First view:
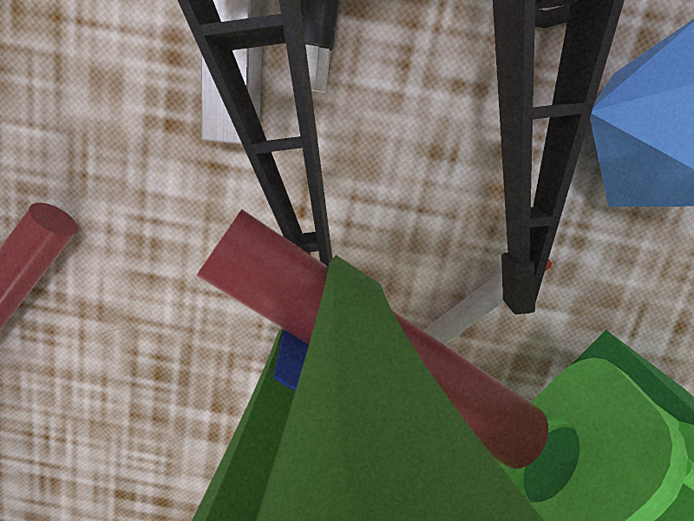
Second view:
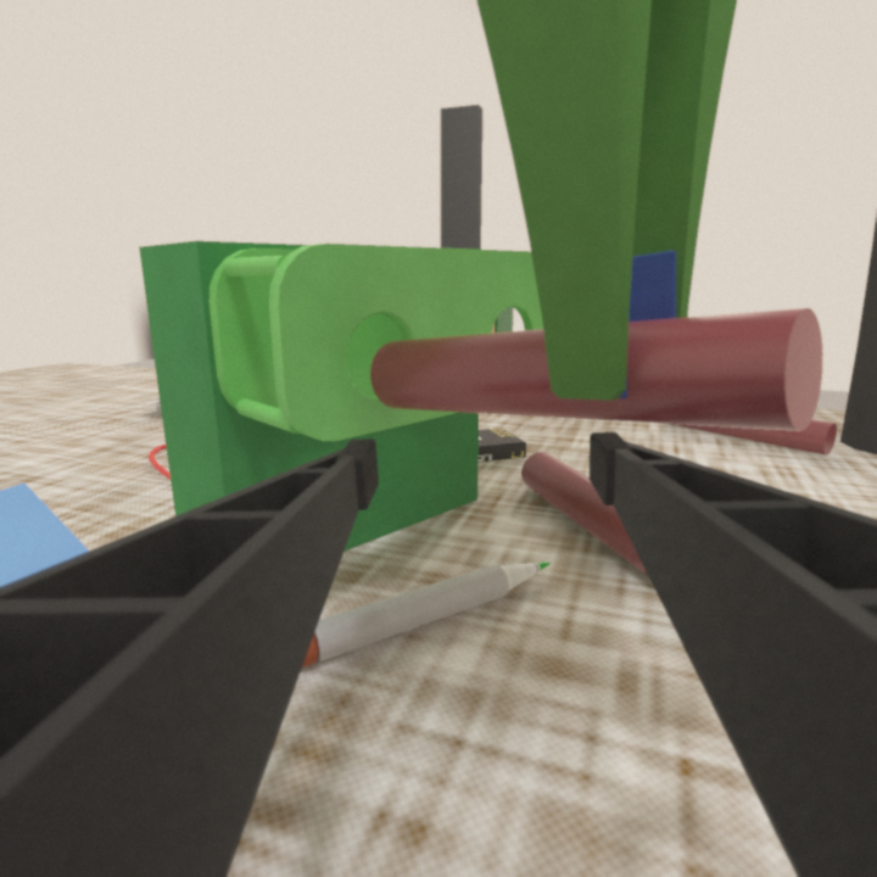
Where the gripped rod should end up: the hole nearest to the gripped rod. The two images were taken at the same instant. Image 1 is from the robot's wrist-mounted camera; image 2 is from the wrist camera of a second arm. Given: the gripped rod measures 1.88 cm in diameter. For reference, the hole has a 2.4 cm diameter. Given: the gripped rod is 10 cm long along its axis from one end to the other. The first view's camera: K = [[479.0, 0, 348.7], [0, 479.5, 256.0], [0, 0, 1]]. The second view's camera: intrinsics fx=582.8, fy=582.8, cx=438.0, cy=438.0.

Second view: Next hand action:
Swing the gripped rod's tail end 6.8° down in the image and 2.4° away from the camera, pivoting on its tip. Move the gripped rod 0.004 m up in the image. Then slide it straight in.
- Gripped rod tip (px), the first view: (521, 435)
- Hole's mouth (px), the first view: (542, 457)
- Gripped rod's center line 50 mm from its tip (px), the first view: (384, 347)
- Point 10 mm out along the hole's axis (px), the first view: (515, 438)
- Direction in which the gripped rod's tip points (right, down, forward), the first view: [0.80, 0.55, 0.24]
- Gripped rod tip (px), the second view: (397, 375)
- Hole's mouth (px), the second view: (383, 356)
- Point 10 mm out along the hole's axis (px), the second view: (406, 360)
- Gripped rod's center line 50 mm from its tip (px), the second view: (543, 373)
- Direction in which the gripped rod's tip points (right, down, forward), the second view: [-0.68, -0.07, 0.73]
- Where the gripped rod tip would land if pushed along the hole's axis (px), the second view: (383, 372)
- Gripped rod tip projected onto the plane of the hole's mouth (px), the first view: (537, 447)
